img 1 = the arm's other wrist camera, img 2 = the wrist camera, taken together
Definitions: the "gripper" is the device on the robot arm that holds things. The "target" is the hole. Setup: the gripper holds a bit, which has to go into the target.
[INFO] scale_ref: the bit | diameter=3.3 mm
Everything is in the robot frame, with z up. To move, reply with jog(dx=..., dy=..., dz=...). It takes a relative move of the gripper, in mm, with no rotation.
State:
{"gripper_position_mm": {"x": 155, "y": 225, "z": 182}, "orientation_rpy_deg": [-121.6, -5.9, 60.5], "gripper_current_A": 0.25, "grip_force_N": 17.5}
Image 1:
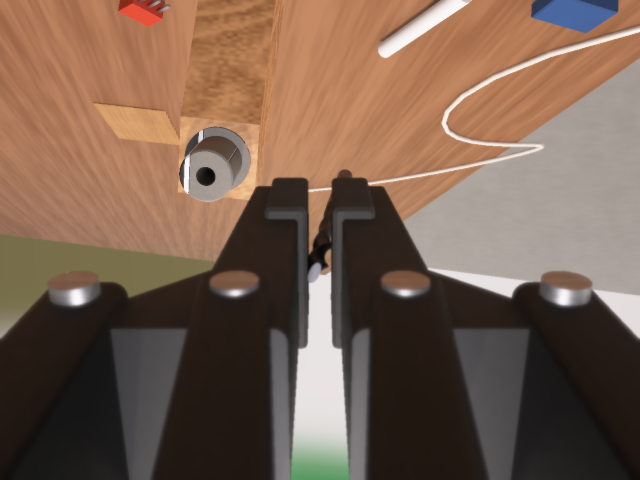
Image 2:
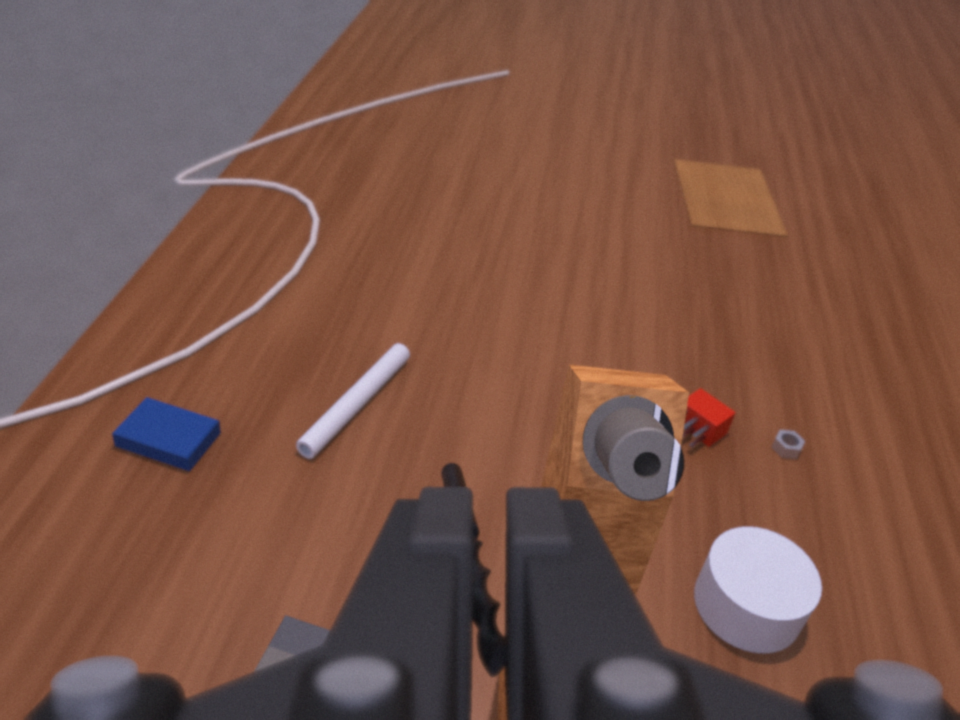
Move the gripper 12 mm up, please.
jog(dx=0, dy=0, dz=12)
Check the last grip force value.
17.5 N
